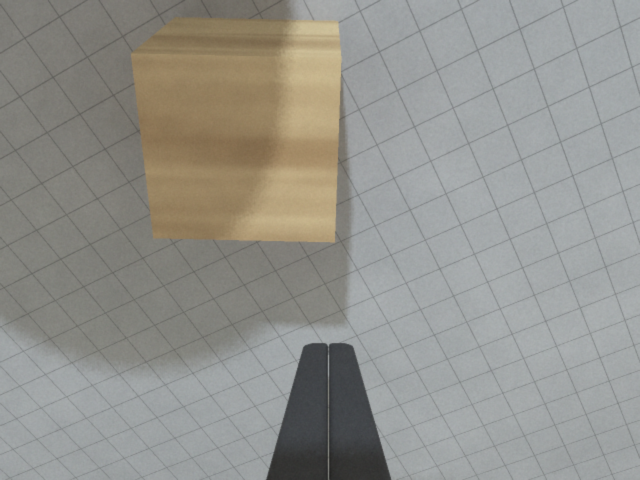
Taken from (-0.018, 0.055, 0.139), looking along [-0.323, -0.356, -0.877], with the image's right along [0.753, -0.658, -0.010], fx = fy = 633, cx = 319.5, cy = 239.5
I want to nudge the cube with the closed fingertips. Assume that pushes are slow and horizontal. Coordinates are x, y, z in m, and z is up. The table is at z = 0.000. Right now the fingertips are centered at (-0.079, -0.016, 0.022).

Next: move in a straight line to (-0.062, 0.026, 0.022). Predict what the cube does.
It slides along with almost no turn.

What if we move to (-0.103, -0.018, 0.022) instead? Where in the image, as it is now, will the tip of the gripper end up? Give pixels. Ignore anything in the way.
(261, 404)

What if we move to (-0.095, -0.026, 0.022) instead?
(306, 407)
